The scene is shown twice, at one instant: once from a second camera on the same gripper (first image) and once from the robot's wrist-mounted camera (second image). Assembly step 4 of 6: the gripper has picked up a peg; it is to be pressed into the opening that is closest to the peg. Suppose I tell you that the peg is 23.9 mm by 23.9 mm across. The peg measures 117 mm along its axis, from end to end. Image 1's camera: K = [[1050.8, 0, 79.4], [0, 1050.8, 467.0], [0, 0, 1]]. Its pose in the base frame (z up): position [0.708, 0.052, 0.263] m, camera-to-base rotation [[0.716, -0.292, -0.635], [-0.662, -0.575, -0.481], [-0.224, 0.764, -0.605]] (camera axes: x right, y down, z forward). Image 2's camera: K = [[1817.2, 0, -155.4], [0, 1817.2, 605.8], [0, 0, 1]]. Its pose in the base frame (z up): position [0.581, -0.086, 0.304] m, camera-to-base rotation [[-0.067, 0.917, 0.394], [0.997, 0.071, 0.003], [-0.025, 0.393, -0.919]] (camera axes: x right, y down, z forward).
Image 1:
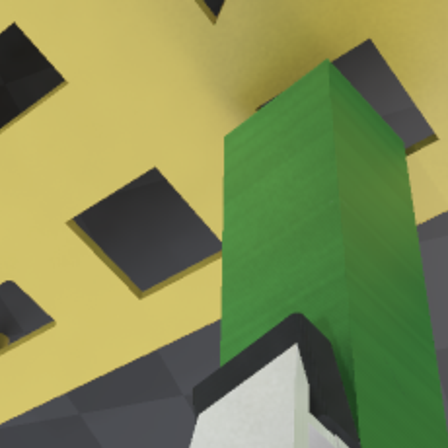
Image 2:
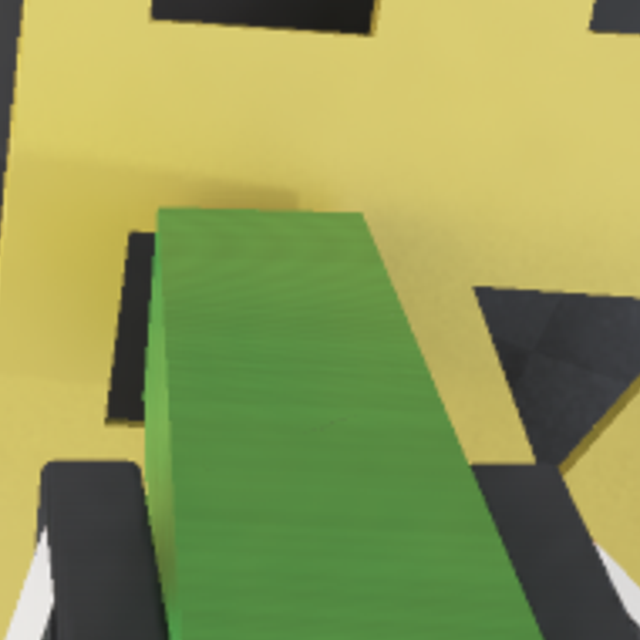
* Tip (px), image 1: (313,139)
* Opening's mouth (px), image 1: (346,124)
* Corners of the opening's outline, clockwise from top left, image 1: (254,109), (369,37), (439,139), (325,199)
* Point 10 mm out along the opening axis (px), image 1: (342,154)
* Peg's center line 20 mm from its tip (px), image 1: (317,206)
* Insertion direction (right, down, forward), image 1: [0.22, -0.76, 0.60]
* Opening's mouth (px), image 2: (215,337)
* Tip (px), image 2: (249,306)
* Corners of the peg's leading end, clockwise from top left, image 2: (157,206), (362,212), (338,402), (143,394)
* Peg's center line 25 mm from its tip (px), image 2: (262,377)
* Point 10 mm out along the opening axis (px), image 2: (229,358)
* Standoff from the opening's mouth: 4.1 mm
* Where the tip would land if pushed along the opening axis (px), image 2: (243,298)
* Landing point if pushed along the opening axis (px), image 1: (315,126)
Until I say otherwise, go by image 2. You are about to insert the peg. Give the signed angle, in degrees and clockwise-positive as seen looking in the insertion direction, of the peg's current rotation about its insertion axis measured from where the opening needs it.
-4°
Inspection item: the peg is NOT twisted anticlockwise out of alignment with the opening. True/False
False
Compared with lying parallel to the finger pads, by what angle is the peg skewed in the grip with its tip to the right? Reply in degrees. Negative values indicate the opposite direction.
6
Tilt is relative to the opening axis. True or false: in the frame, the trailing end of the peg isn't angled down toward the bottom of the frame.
False
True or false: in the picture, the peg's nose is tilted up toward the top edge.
True
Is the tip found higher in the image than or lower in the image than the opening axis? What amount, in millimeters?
4.9 mm higher
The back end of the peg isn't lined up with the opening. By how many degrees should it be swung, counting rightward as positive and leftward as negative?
+6°
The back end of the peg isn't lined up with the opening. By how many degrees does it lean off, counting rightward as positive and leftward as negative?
-6°
